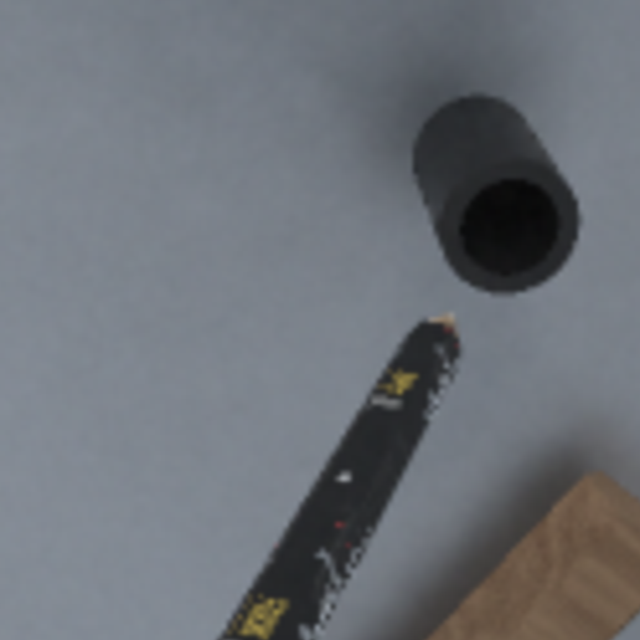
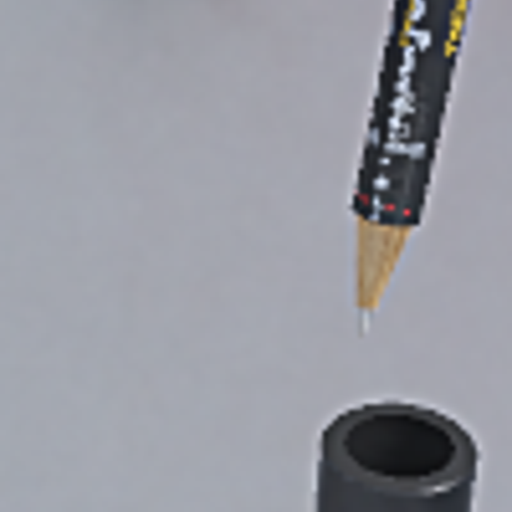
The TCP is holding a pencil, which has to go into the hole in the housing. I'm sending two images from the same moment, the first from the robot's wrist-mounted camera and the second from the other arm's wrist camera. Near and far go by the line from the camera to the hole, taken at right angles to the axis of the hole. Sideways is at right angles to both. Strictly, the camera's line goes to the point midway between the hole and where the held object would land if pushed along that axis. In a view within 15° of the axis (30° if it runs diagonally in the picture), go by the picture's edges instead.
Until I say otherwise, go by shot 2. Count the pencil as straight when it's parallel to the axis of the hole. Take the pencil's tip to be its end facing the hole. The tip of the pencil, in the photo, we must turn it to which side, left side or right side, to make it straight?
right
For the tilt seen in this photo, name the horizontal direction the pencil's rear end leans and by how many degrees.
Right, 7°
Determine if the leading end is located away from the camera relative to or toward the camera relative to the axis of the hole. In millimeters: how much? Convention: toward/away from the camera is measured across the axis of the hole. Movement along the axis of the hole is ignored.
away, 11.9 mm
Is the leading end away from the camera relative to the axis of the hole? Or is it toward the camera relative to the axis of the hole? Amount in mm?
away, 11.9 mm
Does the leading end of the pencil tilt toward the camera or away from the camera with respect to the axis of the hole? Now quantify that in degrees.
toward, 14 degrees
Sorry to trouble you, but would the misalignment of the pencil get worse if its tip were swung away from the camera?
No
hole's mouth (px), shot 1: [509, 227]
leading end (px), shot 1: [451, 315]
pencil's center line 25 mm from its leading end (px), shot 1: [420, 370]
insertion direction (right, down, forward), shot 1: [0.01, -0.47, 0.88]
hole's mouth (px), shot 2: [399, 445]
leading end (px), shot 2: [359, 336]
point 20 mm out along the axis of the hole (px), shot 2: [414, 308]
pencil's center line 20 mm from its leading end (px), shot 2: [392, 184]
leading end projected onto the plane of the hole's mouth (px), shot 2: [355, 388]
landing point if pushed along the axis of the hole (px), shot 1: [445, 298]
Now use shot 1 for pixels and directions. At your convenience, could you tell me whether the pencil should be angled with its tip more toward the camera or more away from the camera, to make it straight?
Toward
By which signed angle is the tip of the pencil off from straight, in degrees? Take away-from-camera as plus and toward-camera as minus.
+7°
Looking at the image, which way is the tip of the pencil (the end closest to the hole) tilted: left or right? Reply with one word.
right
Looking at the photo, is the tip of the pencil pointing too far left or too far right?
It's pointing too far right.
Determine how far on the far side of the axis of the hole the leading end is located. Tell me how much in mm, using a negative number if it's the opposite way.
+5.8
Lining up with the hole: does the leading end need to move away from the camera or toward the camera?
toward
